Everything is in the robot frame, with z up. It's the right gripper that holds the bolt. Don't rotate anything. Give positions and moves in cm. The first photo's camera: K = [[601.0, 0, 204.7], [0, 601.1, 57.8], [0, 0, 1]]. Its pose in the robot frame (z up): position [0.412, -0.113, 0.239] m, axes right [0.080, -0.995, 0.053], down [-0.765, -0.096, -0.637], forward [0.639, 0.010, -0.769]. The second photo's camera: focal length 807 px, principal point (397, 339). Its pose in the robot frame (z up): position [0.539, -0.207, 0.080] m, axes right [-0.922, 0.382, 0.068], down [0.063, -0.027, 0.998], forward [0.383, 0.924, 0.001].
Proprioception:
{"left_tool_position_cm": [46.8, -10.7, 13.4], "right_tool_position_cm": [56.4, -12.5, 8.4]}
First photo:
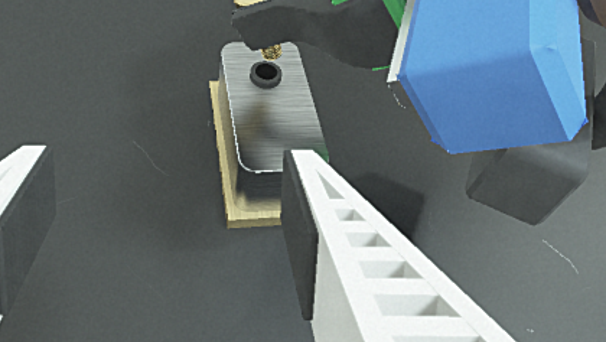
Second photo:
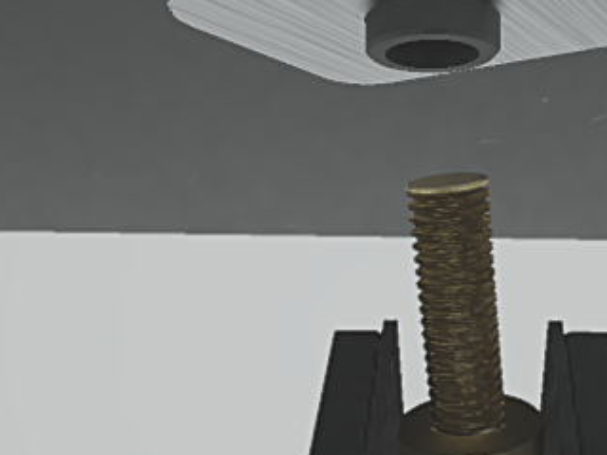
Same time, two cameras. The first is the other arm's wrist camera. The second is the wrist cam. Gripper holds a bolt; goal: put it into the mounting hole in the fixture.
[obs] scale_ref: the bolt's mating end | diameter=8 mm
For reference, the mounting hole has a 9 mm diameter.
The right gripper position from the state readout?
[56.4, -12.5, 8.4]
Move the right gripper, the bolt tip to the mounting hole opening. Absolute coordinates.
[56.5, -12.4, 7.2]
